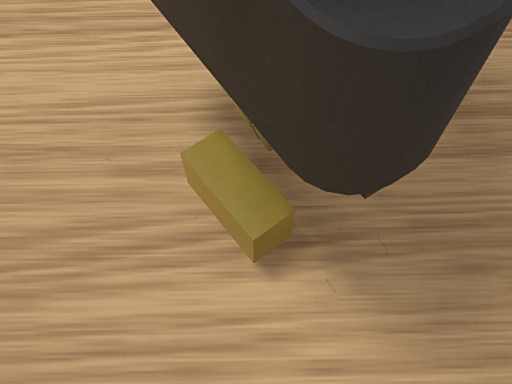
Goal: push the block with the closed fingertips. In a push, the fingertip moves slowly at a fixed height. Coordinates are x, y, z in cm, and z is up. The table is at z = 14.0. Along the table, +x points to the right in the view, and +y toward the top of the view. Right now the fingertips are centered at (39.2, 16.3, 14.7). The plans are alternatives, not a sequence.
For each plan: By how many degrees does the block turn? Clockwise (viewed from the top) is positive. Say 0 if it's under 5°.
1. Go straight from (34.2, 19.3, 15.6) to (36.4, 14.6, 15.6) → 0
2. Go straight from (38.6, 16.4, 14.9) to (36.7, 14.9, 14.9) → -31
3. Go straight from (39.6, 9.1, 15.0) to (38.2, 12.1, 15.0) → 0
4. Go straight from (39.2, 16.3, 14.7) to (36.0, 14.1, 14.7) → -52
